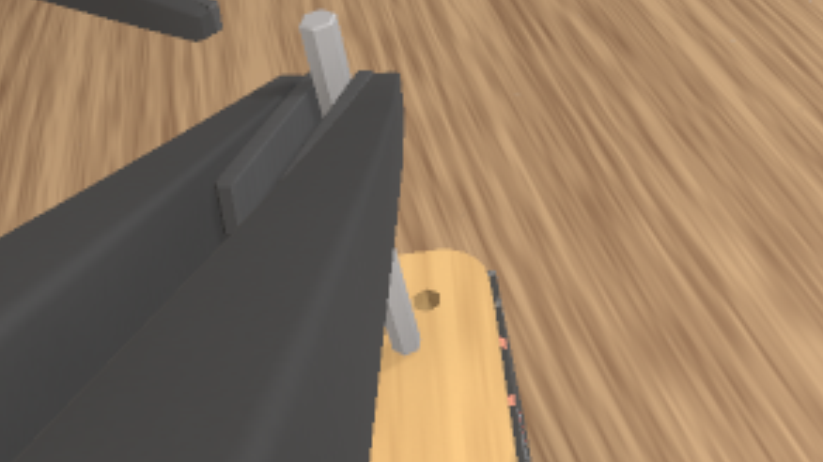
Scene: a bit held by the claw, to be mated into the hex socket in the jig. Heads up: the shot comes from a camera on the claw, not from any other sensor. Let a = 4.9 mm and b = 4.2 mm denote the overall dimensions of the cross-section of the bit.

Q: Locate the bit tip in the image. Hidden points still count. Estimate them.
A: (407, 345)
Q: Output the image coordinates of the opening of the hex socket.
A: (426, 300)
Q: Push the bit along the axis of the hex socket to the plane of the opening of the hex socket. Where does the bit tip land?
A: (407, 345)
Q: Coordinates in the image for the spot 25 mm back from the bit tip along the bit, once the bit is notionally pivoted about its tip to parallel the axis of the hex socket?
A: (374, 233)
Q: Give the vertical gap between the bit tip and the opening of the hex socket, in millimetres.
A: 0
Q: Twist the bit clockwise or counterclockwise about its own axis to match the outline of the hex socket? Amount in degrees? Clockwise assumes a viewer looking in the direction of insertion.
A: Can't tell exactly from this view: somewhere between 1° clockwise and 30° counterclockwise. I'd look again from closer, or from another side.
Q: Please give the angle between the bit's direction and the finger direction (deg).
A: 73
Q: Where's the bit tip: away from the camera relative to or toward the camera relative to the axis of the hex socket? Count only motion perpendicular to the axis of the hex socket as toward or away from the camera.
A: Toward
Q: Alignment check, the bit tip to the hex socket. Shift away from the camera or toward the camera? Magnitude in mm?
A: 9 mm away
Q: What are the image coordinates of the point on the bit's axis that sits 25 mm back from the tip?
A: (374, 233)
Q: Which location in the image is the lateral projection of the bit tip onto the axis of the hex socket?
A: (426, 299)
